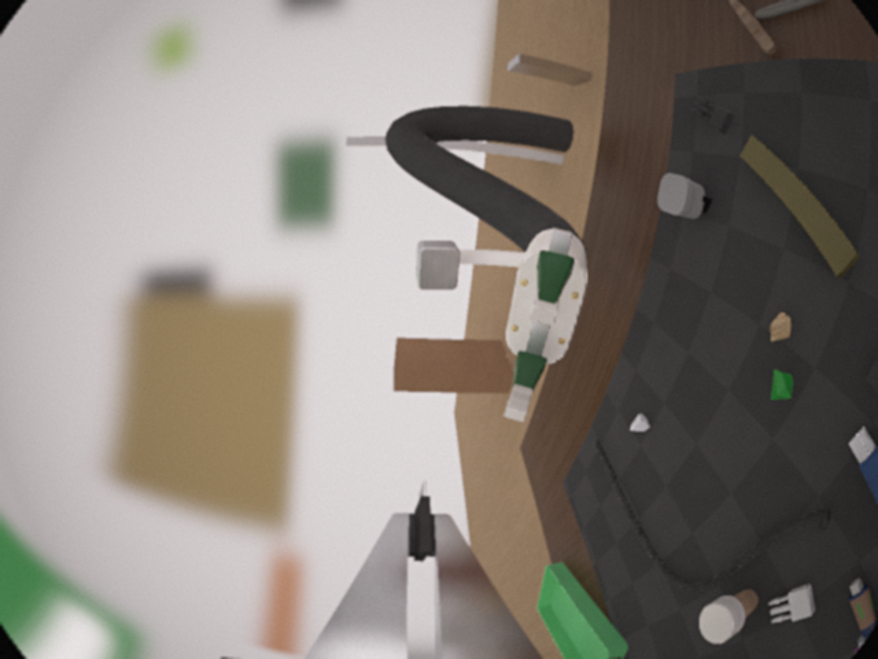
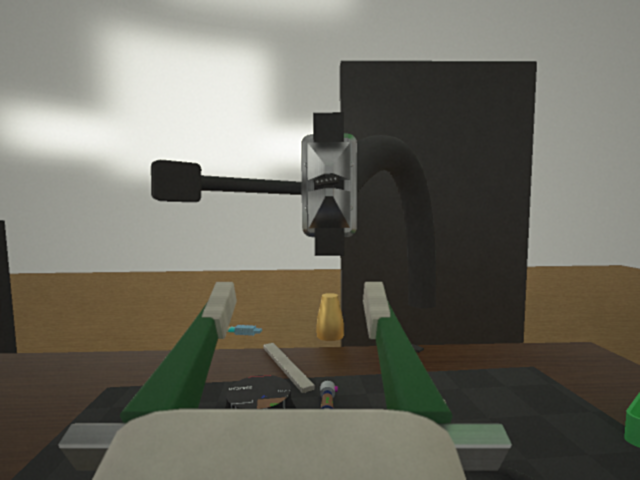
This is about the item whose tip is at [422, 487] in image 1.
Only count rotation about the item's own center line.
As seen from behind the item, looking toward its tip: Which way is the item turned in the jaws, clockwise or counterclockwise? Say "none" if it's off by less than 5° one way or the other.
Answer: Clockwise
